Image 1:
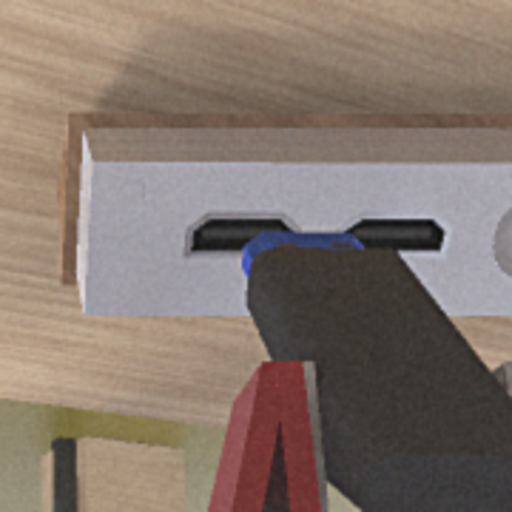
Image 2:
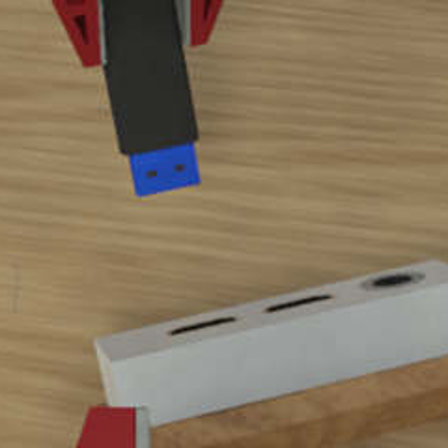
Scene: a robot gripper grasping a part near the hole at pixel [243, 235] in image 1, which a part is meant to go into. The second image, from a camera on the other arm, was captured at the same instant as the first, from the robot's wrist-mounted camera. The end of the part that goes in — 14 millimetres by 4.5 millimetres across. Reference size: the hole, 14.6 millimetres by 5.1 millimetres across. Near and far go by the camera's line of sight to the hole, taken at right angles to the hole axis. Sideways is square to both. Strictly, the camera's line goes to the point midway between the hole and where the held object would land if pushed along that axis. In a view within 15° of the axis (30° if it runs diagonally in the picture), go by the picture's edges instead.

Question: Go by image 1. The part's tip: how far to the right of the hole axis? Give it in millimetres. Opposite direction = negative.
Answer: 6
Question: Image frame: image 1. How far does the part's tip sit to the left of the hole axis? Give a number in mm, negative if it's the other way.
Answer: -6
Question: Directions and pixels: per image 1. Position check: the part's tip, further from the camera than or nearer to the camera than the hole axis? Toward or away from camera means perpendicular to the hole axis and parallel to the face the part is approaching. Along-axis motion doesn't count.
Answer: Nearer
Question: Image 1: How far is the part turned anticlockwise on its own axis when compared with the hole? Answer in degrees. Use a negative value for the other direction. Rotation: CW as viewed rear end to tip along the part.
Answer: 0
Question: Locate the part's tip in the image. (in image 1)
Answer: [302, 248]
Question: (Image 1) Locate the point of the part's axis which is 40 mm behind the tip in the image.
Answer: [413, 431]
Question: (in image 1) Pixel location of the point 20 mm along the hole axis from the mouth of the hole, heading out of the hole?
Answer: [274, 295]
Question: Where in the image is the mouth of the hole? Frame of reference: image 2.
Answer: [201, 325]
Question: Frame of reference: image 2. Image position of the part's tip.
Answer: [167, 189]
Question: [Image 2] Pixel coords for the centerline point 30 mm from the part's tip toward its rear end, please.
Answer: [140, 46]
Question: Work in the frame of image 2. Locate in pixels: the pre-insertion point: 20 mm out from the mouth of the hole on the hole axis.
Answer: [184, 234]
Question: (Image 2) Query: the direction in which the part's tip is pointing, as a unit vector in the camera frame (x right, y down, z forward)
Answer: [0.18, 0.93, 0.32]
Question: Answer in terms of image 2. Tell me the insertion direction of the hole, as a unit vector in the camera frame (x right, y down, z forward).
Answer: [0.18, 0.93, 0.32]
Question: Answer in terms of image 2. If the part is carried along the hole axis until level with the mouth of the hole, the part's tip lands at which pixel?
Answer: [191, 316]
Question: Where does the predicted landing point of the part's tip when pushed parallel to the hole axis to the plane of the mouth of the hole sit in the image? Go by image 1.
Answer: [252, 165]
